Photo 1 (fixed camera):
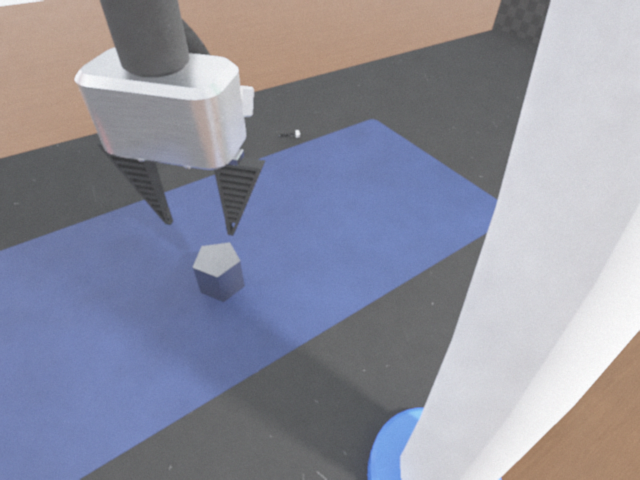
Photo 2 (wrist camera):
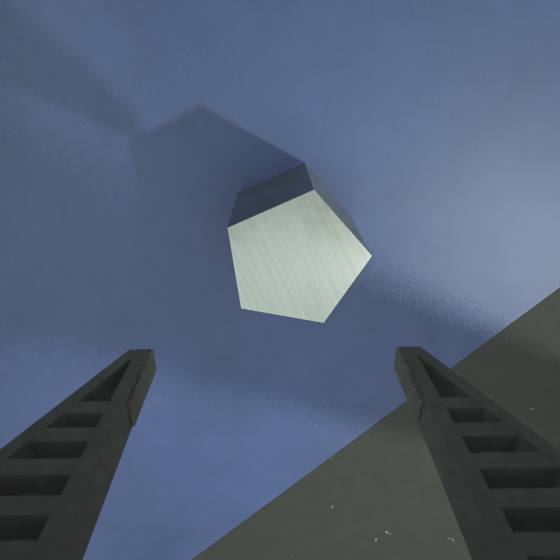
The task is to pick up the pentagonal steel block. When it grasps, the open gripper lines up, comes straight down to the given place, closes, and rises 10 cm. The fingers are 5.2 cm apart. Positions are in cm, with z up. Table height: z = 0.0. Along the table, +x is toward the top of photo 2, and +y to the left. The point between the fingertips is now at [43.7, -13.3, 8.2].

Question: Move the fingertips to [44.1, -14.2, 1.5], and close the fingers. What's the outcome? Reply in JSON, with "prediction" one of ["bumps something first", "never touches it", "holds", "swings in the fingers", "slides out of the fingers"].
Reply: {"prediction": "holds"}

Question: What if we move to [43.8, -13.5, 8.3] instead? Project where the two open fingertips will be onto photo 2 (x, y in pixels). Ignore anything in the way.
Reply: [161, 356] and [404, 353]

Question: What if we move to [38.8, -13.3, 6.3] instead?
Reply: [191, 451] and [360, 449]

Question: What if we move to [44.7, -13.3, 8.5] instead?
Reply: [144, 328] and [405, 326]
